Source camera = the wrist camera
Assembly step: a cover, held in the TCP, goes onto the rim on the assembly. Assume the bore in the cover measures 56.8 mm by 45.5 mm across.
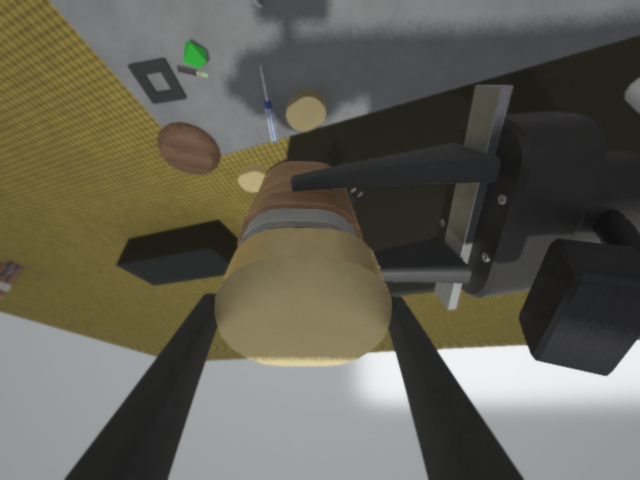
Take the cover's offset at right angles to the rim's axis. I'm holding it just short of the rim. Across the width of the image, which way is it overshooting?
To the right.

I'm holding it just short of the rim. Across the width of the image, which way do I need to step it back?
To the left.
